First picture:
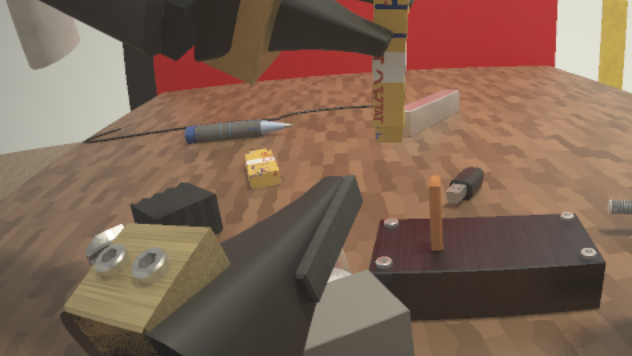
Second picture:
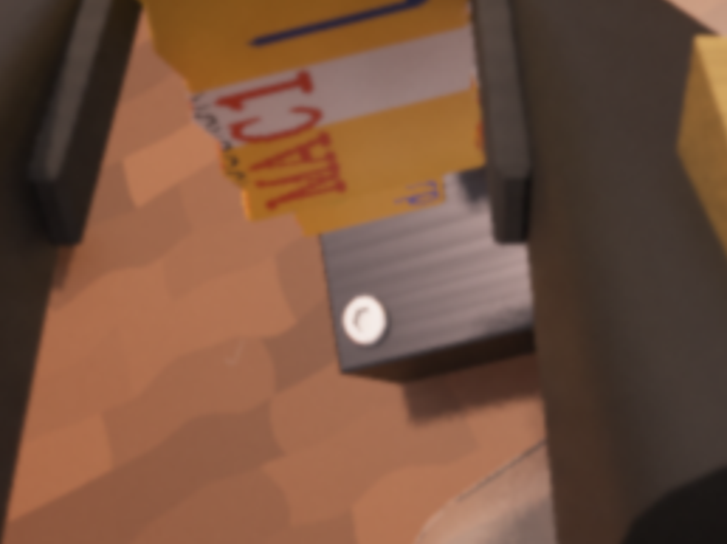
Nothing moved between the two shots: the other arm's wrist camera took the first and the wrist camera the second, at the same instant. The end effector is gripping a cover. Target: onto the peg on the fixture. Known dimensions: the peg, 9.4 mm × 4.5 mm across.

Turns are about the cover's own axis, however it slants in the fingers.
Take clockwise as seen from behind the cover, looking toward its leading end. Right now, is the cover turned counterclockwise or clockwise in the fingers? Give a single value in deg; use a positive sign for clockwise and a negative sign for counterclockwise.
-13
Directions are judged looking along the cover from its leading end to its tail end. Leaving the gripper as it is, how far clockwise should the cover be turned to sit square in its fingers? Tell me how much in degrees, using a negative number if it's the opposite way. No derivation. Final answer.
-13
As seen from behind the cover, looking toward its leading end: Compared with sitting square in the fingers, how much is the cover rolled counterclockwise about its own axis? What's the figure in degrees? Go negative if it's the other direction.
13
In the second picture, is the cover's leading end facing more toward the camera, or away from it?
away
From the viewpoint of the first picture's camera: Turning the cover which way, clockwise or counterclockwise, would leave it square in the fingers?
clockwise
